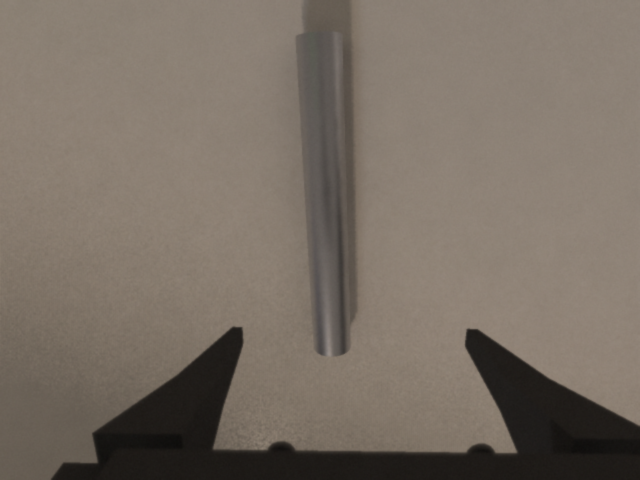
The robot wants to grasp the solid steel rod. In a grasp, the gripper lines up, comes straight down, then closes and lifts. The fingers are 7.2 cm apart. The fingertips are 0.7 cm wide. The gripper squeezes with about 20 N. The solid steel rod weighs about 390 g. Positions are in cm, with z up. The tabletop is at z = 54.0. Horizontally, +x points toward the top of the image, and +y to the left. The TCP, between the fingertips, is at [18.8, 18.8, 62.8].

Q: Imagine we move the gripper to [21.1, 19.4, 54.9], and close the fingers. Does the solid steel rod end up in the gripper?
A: Yes
